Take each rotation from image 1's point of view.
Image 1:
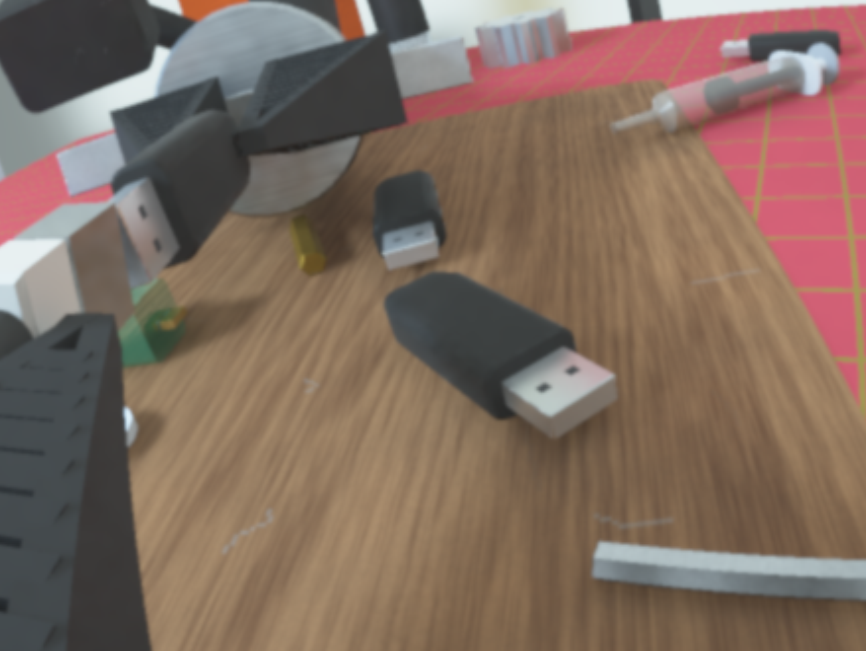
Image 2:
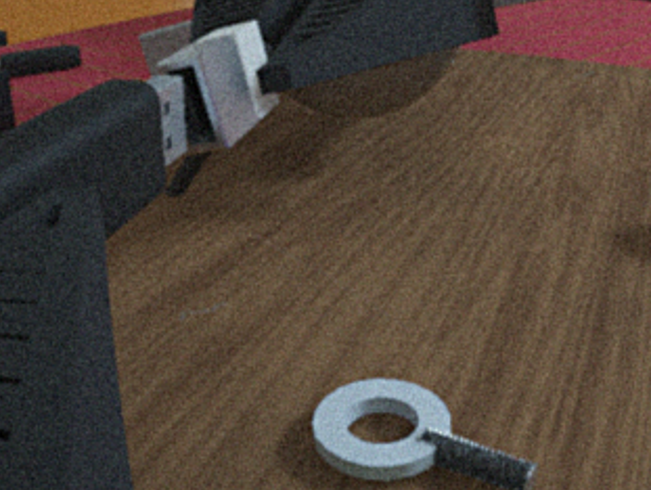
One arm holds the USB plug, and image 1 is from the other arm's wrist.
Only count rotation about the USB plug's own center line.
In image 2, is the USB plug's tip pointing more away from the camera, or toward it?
Away

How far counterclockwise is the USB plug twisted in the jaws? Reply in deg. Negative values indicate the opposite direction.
4
